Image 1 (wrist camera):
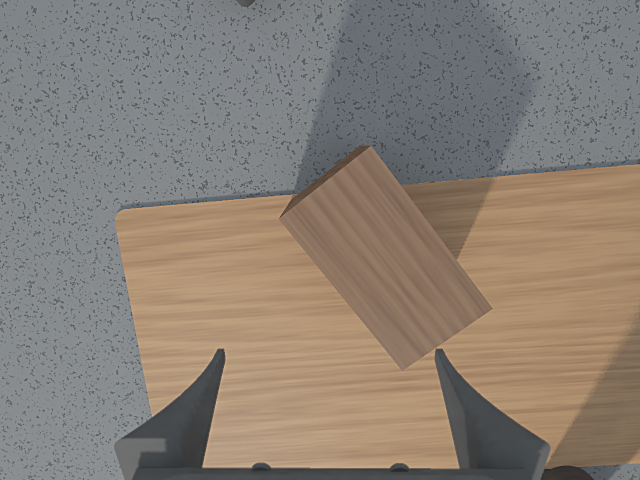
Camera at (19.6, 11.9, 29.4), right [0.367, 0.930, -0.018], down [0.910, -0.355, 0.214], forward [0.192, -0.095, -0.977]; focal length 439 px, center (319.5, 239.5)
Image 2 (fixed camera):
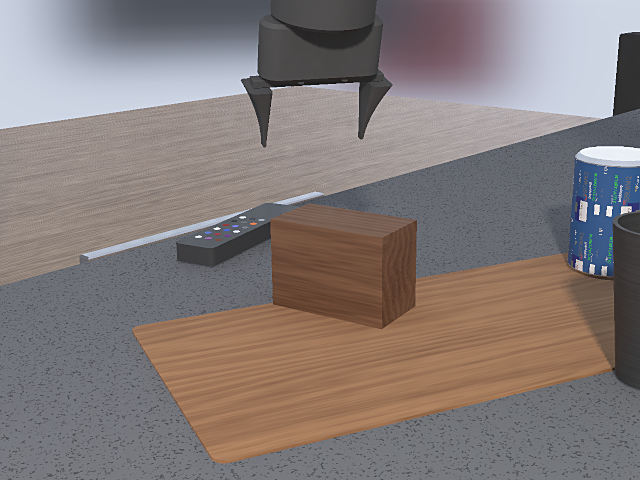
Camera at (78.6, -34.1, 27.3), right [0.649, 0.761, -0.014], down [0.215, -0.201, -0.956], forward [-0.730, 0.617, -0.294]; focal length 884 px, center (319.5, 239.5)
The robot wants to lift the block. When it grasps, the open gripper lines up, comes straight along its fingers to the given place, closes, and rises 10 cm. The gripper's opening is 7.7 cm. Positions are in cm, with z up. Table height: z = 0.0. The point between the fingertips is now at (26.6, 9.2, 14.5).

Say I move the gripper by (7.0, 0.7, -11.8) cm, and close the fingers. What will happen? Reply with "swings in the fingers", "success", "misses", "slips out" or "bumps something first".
misses
